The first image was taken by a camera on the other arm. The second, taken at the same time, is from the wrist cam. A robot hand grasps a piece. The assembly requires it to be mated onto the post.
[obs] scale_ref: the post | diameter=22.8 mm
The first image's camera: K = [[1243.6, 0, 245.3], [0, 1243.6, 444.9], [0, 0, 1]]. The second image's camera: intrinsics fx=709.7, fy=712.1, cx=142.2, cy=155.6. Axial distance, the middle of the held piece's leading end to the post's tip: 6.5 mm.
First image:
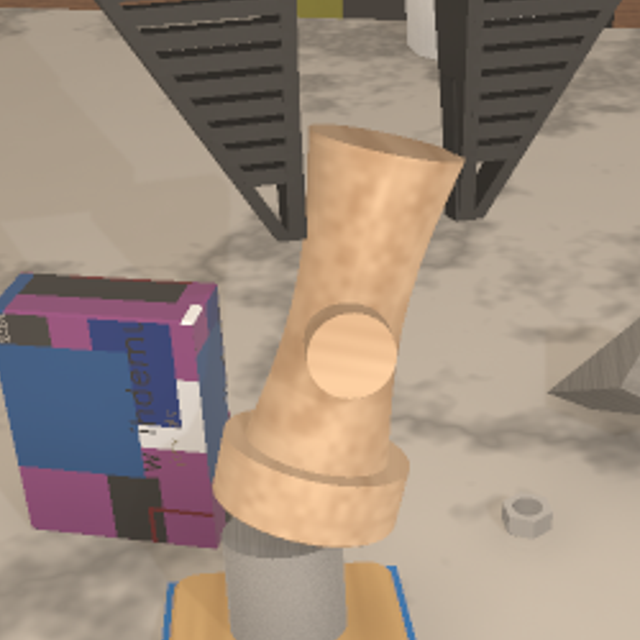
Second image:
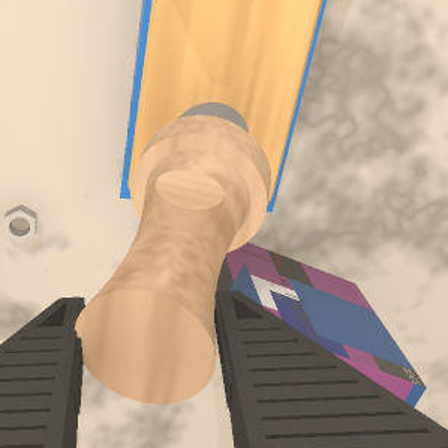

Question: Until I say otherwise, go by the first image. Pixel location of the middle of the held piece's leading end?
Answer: (303, 503)

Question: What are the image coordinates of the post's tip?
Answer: (281, 530)

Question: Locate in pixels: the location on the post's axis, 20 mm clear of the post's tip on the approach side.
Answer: (274, 432)

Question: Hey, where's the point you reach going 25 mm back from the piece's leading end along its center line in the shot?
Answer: (332, 377)

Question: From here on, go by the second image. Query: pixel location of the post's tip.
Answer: (217, 172)

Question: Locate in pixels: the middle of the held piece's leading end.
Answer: (205, 175)

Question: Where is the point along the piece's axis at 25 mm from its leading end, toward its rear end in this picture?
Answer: (187, 226)

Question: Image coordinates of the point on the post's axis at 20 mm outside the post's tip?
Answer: (226, 214)

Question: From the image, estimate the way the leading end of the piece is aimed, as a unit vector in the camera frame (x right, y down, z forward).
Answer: [0.24, -0.45, 0.86]

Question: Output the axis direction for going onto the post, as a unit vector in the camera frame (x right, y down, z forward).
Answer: [-0.02, -0.50, 0.87]

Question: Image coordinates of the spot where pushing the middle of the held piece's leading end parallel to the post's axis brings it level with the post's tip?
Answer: (202, 162)

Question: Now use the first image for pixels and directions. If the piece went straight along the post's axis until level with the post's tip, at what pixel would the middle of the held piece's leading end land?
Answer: (305, 535)

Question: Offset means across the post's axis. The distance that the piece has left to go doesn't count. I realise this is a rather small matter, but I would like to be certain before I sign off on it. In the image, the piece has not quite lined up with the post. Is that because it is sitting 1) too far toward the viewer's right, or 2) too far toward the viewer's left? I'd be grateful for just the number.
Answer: 1

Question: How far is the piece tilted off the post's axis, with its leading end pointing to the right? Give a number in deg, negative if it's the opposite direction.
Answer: -15

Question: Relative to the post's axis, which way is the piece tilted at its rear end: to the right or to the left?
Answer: Right

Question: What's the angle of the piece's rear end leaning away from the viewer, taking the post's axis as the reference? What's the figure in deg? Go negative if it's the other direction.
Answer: 0

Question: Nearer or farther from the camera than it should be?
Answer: nearer

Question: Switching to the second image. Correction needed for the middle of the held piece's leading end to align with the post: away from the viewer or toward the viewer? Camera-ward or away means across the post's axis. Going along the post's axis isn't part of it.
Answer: Away

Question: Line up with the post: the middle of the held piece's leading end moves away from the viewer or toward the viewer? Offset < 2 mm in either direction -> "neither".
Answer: Away
